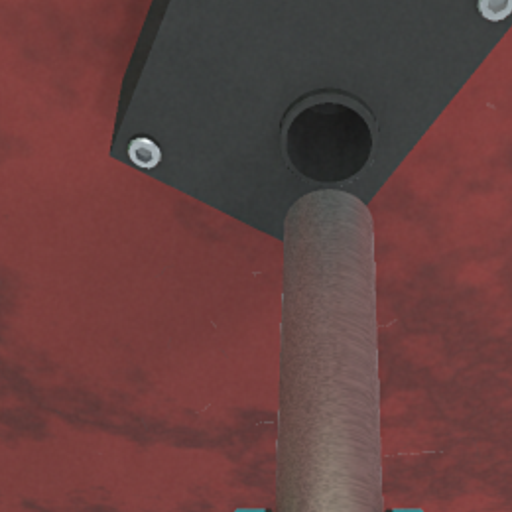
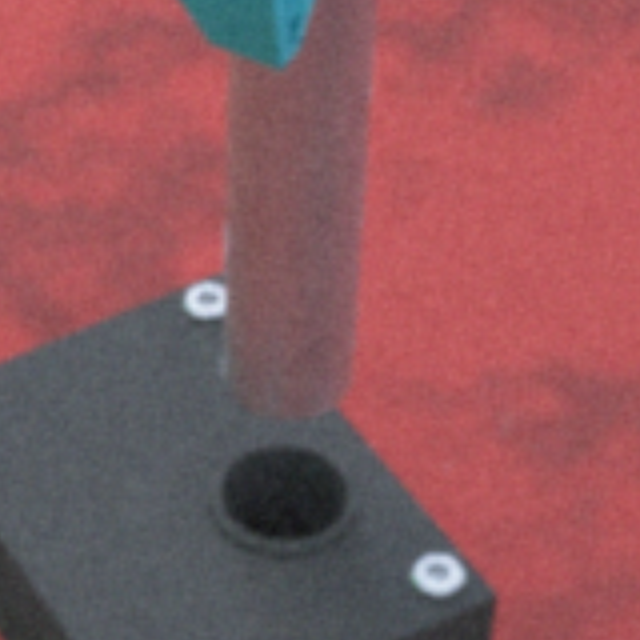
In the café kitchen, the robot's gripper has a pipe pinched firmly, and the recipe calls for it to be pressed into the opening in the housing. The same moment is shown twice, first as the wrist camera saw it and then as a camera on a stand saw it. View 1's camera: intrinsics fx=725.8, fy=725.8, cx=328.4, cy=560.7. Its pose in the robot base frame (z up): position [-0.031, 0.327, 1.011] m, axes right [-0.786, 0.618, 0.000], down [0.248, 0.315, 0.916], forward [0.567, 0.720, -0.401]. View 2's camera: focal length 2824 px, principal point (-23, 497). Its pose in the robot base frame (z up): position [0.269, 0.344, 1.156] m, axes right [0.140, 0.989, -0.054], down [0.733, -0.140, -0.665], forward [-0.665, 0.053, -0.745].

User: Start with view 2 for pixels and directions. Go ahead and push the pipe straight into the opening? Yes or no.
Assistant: Yes. It's lined up and straight, so slide it straight in.
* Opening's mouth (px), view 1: (328, 144)
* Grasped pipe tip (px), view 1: (328, 228)
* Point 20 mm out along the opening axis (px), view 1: (328, 219)
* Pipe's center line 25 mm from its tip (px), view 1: (328, 336)
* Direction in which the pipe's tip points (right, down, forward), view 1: [0.00, -0.92, 0.40]
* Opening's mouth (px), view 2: (284, 492)
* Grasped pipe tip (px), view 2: (288, 373)
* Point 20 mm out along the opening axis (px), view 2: (288, 386)
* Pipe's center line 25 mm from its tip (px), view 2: (293, 225)
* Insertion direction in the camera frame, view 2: [0.05, 0.67, 0.74]
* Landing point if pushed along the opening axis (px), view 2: (283, 492)
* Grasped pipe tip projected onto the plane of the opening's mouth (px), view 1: (328, 144)

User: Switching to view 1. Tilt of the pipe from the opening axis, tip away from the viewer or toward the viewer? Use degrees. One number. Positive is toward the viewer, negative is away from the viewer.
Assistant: 0
